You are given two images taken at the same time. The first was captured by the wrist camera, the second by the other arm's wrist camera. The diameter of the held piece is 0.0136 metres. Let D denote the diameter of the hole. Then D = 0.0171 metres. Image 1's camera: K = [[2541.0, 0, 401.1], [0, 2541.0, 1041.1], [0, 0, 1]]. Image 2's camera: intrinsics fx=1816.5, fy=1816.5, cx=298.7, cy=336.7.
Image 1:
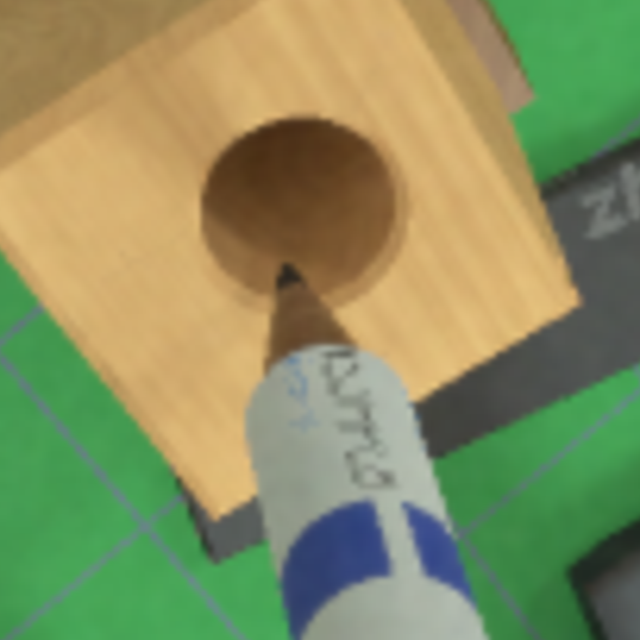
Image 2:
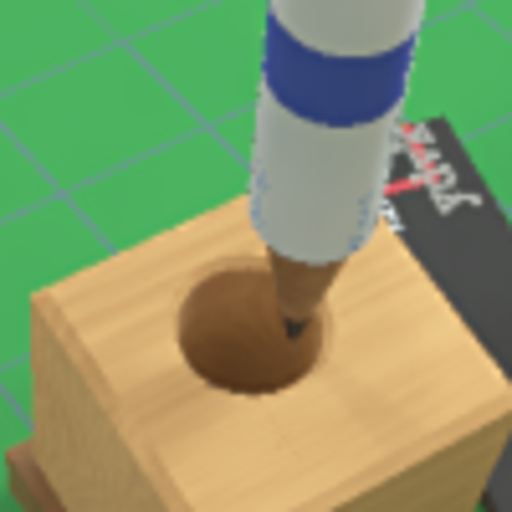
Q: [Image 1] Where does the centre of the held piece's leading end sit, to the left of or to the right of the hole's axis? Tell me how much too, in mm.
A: Left, 2.2 mm
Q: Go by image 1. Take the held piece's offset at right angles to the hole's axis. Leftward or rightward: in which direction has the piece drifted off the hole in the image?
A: Leftward
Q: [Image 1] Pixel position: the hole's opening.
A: [299, 216]
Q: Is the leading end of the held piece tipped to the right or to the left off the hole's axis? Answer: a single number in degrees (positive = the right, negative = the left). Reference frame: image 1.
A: -1
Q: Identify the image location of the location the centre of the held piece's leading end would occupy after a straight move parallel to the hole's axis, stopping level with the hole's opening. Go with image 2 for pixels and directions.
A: [293, 336]
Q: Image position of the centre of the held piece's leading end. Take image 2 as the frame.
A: [293, 335]
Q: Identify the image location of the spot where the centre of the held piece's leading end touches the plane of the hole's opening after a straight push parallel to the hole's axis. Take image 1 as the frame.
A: [286, 269]
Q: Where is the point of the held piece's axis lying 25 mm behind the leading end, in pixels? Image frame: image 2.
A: [313, 211]
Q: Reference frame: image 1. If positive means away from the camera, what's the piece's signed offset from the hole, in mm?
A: +4.5 mm
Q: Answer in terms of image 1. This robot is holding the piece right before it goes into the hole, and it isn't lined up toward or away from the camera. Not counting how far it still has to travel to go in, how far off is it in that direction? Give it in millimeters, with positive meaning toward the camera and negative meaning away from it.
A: -4.5 mm
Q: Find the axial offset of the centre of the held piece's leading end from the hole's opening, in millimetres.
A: 0.2 mm
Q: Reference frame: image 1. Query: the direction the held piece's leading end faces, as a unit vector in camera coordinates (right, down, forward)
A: [-0.16, -0.69, 0.70]
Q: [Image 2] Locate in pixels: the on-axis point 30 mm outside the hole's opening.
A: [278, 174]
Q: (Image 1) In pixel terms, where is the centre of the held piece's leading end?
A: [286, 270]
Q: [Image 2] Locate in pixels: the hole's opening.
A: [250, 325]
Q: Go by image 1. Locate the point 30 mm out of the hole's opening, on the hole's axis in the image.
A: [346, 405]
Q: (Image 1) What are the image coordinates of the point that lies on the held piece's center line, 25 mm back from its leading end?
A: [326, 417]
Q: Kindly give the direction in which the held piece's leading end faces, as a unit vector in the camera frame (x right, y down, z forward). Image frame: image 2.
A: [-0.08, 0.51, 0.86]
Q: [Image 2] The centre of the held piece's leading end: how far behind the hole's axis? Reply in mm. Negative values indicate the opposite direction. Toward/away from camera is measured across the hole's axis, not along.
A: -0.3
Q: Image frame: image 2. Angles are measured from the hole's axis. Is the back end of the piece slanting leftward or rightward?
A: It slants leftward.
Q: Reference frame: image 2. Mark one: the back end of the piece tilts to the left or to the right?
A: left
